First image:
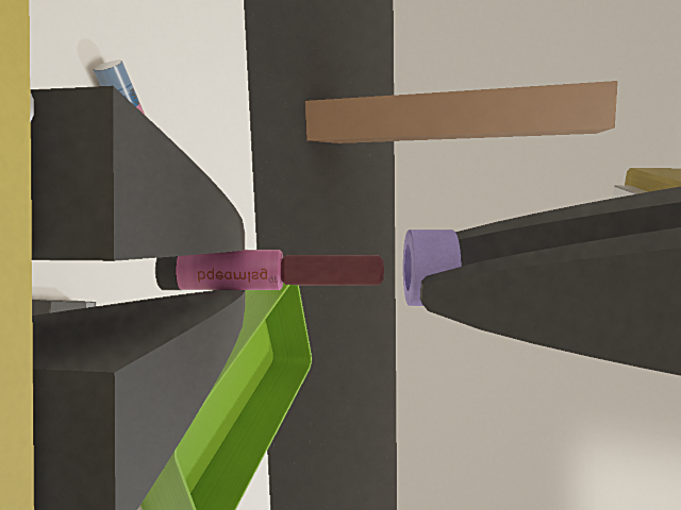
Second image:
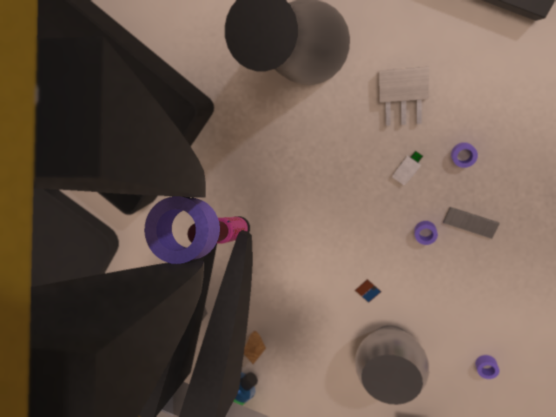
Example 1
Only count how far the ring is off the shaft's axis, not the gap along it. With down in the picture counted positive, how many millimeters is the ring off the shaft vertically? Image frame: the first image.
-1 mm

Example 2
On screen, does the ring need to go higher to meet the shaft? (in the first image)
No

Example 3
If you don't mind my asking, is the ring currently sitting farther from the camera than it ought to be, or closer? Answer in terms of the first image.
farther

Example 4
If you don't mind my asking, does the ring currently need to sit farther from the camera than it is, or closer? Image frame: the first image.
closer
